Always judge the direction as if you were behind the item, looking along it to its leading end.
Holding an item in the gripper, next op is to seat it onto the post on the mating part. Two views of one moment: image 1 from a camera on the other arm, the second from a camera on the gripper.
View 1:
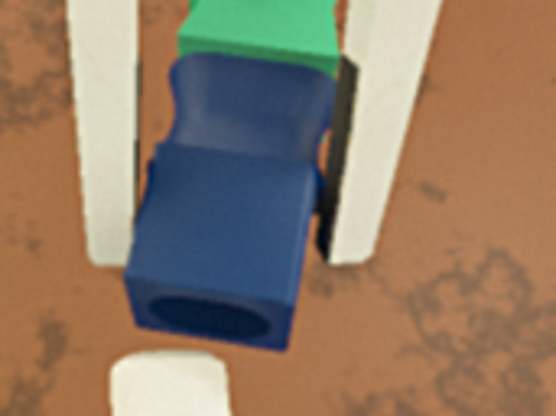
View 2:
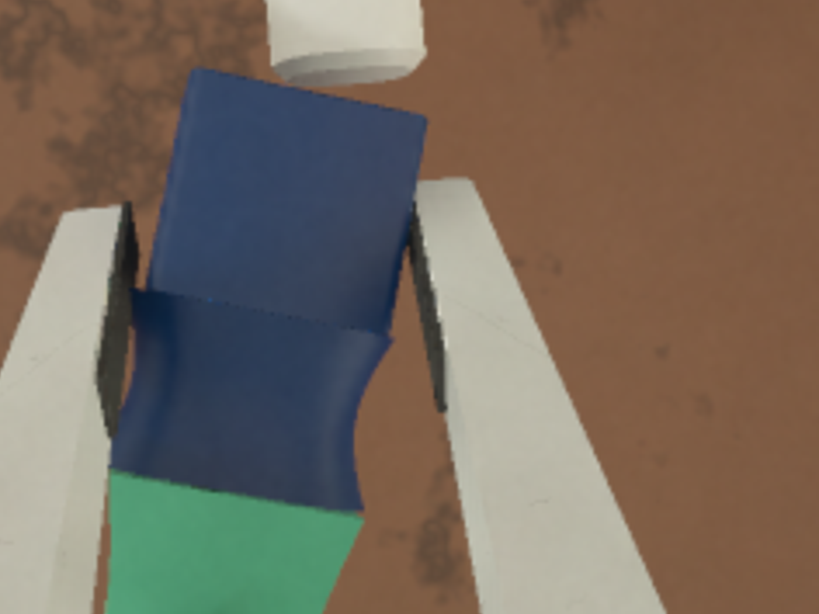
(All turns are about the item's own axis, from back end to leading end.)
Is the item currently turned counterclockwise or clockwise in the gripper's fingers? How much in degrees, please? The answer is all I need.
clockwise, 9°
